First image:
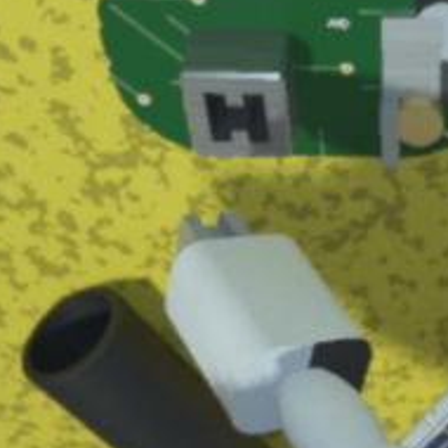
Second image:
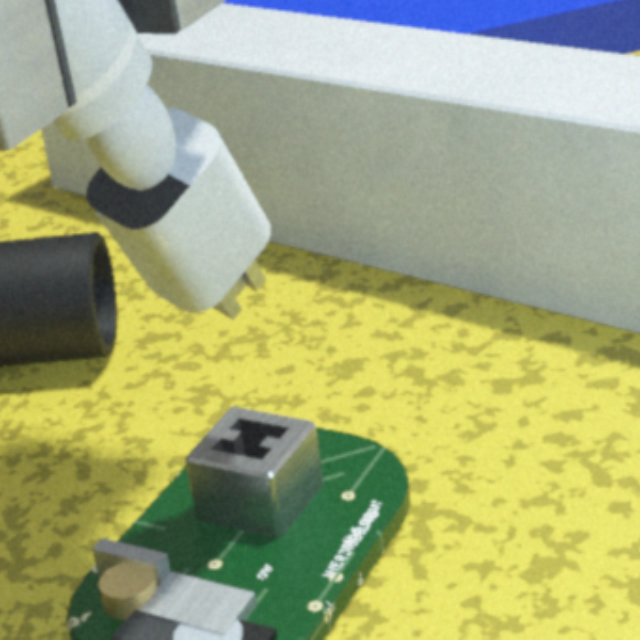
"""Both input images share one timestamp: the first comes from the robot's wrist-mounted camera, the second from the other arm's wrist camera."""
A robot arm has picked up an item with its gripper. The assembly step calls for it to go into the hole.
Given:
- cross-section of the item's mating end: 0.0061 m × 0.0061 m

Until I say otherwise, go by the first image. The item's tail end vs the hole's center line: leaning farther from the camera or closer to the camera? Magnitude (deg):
closer, 12 deg
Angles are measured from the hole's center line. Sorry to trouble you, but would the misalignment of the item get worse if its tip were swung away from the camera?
Yes
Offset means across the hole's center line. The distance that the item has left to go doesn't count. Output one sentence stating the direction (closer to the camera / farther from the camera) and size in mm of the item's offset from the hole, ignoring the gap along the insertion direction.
The item is 0.8 mm farther from the camera.
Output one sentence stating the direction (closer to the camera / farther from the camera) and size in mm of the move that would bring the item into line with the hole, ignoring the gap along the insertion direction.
Move it 0.8 mm closer to the camera.
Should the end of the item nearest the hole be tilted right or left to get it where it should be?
right
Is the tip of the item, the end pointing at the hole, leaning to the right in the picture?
No
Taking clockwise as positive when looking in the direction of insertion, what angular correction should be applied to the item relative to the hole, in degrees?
-19°
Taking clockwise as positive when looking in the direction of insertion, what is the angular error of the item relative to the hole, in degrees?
19°
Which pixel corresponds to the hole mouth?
(237, 118)
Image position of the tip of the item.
(203, 235)
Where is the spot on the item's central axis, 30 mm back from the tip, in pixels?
(332, 426)
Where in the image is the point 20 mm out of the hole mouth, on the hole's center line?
(216, 240)
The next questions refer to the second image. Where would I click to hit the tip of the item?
(231, 289)
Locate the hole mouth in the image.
(250, 438)
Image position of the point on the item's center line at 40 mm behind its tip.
(91, 71)
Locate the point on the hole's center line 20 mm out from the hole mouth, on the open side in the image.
(226, 288)
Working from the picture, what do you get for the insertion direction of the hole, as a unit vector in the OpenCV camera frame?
[0.14, 0.90, 0.41]
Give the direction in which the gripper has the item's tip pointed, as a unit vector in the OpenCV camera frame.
[0.33, 0.56, 0.76]
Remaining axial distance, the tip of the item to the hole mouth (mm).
19.0 mm
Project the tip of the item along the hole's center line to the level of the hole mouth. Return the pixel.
(253, 430)
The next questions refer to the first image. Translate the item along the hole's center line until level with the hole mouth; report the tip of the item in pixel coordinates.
(224, 121)
